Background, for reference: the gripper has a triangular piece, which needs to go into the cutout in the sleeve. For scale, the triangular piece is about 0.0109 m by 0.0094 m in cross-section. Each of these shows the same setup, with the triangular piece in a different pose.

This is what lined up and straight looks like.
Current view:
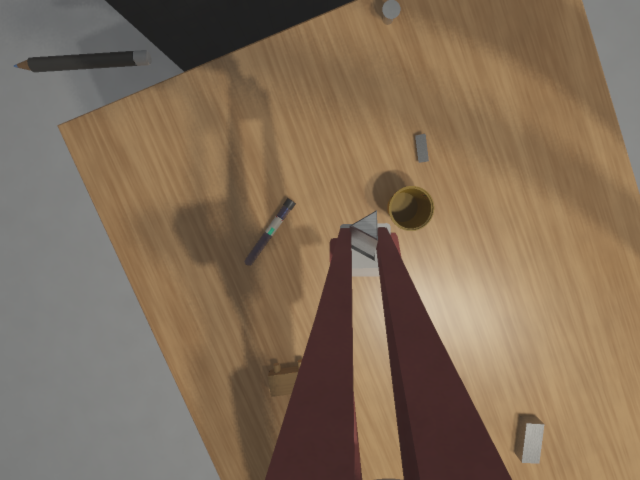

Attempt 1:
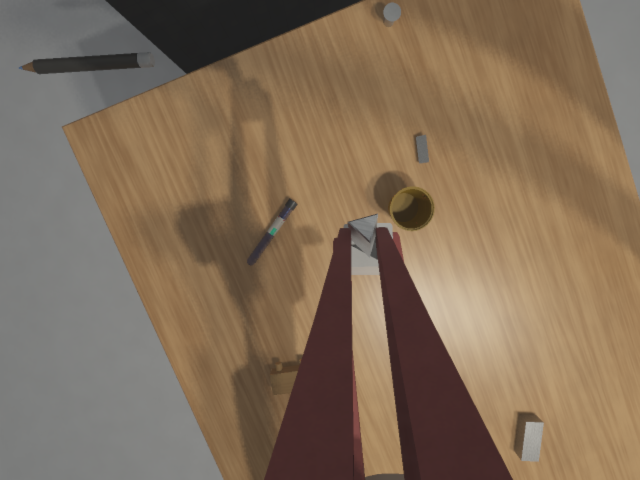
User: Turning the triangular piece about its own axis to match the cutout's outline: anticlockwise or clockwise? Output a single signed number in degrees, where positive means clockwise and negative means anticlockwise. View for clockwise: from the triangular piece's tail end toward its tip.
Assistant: -16

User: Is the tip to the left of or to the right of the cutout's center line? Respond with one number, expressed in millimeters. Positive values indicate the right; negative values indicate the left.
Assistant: -1.3

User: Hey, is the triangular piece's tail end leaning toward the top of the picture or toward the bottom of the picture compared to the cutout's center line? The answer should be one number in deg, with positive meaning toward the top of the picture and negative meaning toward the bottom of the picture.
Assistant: -1

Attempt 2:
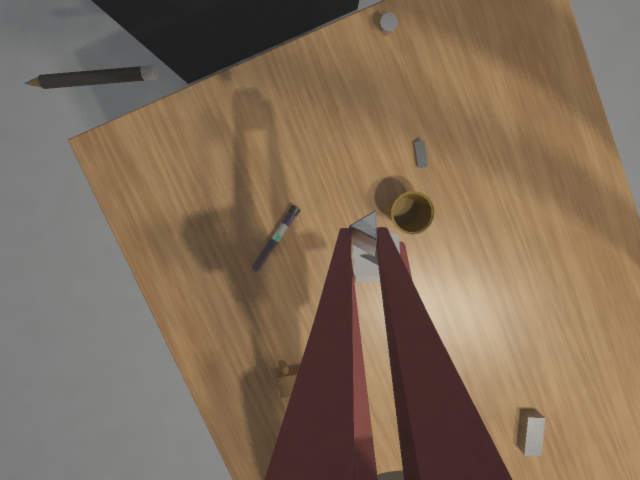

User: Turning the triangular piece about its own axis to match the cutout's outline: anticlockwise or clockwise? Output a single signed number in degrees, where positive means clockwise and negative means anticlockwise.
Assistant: -1

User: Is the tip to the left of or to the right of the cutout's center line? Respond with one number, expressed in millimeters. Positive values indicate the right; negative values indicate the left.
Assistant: -5.0

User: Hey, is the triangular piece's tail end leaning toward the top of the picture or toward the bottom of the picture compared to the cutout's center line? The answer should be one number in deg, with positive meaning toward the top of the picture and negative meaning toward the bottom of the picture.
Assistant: 0

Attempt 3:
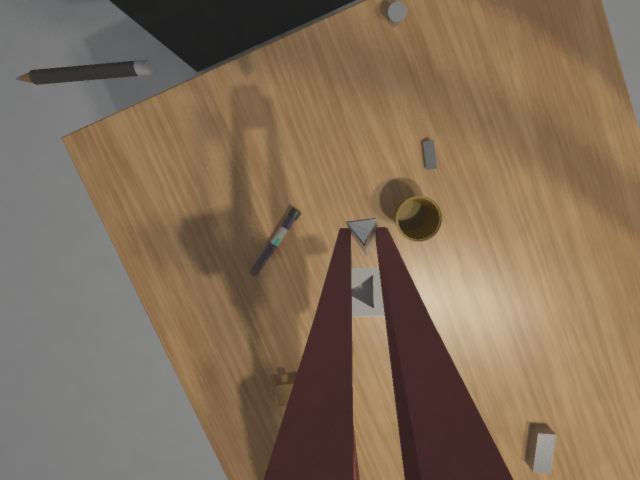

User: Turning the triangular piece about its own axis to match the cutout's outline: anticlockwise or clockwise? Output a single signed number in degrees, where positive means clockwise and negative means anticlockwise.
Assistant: -25

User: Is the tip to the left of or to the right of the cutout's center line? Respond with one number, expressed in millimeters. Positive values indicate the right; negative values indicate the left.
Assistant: 1.3

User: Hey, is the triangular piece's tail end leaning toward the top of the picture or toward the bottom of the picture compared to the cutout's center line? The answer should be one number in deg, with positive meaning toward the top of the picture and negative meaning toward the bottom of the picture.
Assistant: -2

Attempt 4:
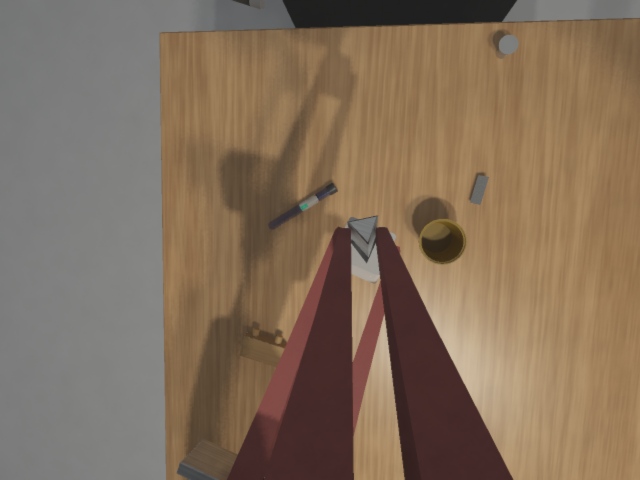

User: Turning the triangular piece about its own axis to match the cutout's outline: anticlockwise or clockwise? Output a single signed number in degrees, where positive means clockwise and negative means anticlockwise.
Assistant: 5

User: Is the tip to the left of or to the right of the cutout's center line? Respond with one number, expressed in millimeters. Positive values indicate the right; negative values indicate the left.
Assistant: 0.3

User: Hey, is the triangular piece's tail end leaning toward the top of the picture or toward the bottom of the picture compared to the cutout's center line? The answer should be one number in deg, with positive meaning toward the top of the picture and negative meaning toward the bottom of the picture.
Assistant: -3

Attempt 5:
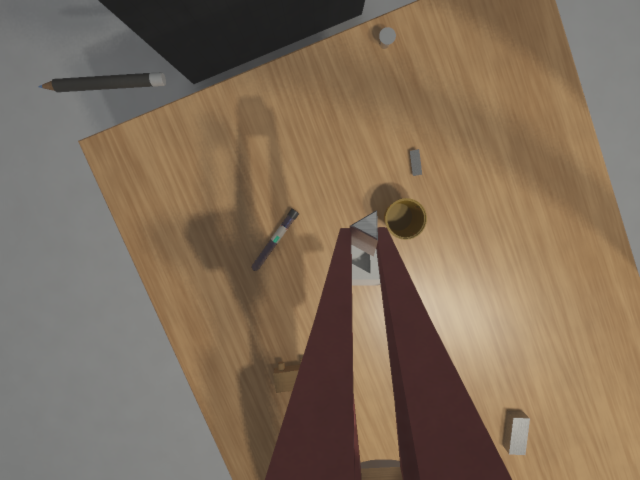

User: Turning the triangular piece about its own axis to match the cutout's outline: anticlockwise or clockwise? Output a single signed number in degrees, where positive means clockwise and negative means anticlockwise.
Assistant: 0

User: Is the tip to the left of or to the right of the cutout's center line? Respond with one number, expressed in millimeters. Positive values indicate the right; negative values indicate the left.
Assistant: 0.3

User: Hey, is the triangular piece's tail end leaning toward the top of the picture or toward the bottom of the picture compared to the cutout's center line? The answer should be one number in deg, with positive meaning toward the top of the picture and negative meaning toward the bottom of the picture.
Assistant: 0

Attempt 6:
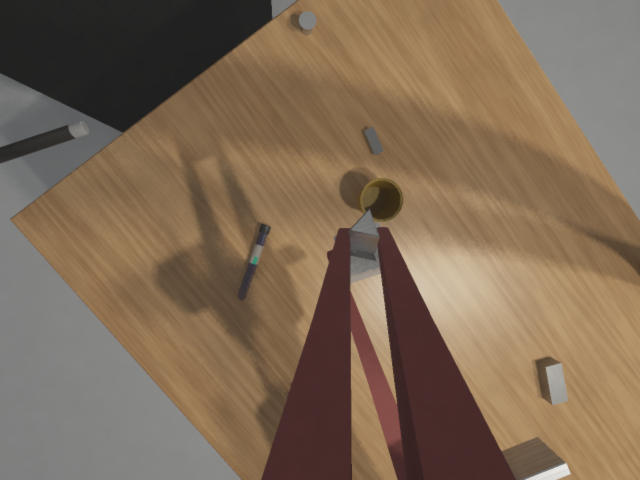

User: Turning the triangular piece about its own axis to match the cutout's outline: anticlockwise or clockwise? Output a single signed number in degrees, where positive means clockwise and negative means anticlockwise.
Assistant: 0

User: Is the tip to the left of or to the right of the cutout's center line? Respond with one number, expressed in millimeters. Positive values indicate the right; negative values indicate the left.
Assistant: 0.1

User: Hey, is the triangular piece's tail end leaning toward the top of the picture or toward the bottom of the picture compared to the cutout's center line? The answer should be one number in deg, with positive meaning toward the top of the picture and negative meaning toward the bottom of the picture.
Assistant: 0
